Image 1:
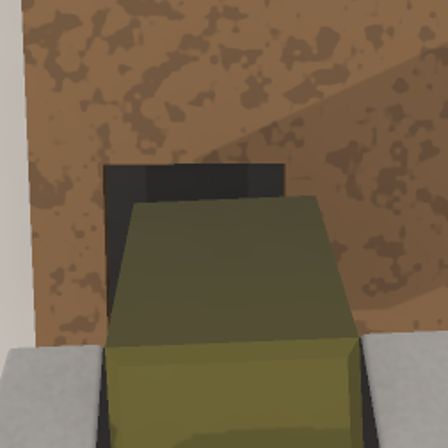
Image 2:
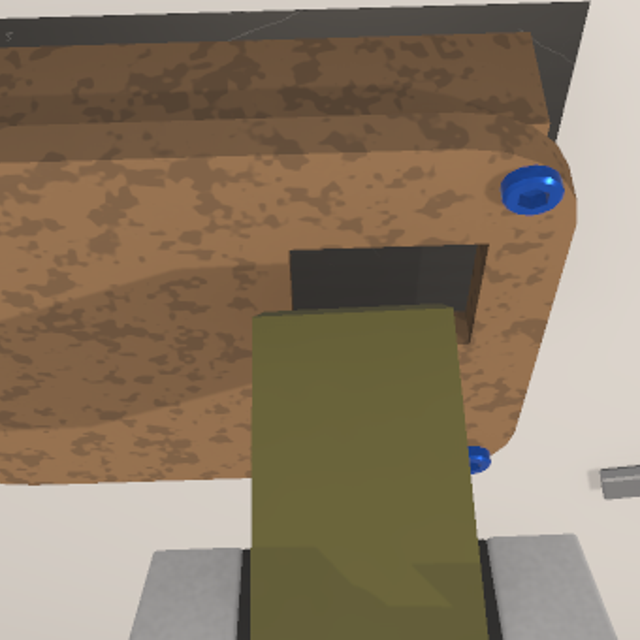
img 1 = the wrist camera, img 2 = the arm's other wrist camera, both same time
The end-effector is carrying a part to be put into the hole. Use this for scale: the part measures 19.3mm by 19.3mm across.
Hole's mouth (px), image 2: [385, 300]
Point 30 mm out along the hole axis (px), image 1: [190, 400]
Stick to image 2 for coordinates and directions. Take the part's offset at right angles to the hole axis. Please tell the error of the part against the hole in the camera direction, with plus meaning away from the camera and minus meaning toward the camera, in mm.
-1 mm
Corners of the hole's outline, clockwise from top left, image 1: [102, 164], [285, 163], [284, 331], [107, 332]
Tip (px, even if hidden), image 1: [228, 283]
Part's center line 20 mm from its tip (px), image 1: [232, 368]
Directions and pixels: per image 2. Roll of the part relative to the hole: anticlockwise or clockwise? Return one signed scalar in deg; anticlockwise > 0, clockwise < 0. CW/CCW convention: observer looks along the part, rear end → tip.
2
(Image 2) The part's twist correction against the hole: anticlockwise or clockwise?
The twist correction is clockwise.
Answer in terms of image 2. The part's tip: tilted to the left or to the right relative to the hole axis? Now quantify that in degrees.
0 degrees
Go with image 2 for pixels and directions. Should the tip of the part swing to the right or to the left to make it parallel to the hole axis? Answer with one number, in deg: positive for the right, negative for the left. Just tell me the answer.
0
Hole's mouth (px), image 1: [194, 249]
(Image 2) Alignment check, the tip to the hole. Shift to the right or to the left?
Right
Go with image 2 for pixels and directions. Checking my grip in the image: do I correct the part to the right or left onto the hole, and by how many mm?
Right, 4 mm
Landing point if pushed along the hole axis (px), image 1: [227, 258]
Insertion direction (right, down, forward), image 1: [0.02, -0.19, 0.98]
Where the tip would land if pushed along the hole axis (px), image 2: [351, 295]
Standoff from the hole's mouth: 6 mm
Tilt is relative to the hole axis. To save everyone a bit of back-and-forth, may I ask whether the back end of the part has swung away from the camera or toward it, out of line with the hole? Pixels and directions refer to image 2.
Away
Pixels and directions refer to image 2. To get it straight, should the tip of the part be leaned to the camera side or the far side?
Lean it 5° to the far side.
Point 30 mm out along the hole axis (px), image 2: [407, 581]
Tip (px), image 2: [354, 344]
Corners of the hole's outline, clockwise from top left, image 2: [288, 249], [489, 243], [469, 344], [294, 349]
